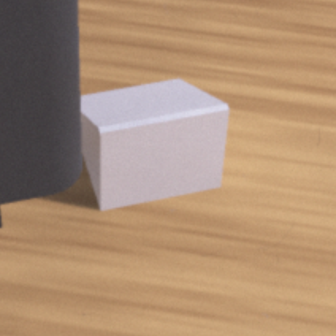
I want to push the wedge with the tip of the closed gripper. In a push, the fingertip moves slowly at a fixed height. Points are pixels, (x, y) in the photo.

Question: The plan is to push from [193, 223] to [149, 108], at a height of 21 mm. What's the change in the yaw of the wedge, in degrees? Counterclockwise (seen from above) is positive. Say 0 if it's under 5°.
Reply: 0
